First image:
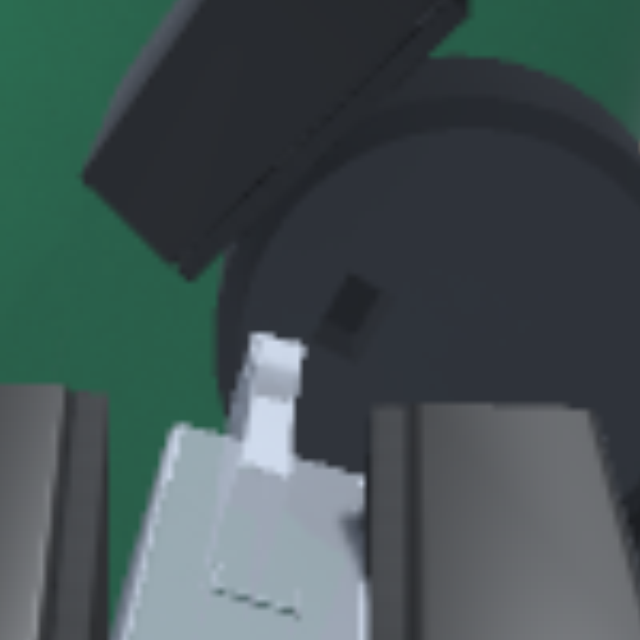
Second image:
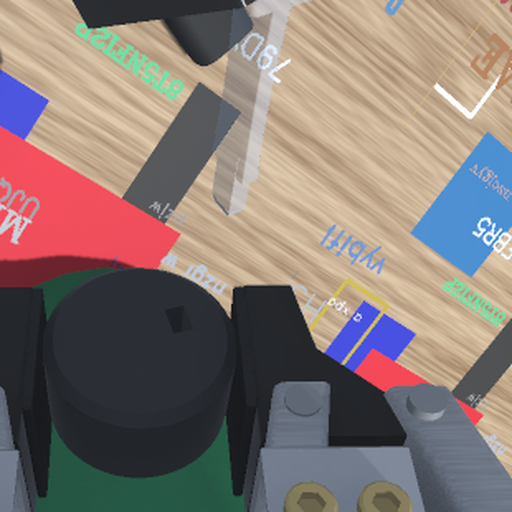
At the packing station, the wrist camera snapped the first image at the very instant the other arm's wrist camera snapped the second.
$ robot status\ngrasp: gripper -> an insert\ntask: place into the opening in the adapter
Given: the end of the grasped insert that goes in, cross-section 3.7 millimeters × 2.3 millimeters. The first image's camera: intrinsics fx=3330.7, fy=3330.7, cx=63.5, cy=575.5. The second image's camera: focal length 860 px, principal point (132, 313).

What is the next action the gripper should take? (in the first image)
Roll the insert 12 degrees clockwise, as seen from its back end. Move the insert 4 mm right and 2 mm down in the image. Then push it straight in.
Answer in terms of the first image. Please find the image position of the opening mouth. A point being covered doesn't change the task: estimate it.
(352, 318)
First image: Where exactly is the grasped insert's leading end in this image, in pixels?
(266, 369)
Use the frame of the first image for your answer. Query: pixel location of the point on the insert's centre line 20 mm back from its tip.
(251, 481)
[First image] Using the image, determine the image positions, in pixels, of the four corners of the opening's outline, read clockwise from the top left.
(349, 272), (395, 297), (356, 365), (310, 339)
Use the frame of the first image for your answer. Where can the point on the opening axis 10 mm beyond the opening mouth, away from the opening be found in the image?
(354, 362)
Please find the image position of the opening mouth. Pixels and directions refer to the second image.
(178, 319)
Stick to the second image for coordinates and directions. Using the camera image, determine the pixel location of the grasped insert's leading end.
(227, 206)
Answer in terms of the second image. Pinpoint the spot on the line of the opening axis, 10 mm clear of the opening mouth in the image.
(183, 273)
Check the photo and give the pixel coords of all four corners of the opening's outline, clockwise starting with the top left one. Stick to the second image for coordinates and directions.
(164, 309), (183, 305), (193, 329), (173, 333)
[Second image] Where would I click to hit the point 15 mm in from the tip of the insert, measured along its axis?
(243, 107)
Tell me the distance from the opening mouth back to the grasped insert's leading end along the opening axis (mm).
21
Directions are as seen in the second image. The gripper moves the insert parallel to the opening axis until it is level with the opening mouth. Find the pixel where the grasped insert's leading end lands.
(211, 311)
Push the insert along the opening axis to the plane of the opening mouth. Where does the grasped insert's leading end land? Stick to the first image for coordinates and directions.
(273, 275)
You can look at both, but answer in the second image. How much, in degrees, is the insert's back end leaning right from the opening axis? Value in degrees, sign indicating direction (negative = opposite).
1
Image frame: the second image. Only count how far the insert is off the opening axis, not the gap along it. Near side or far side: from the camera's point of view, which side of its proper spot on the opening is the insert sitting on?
Far side
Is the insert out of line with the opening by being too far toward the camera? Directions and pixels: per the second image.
No
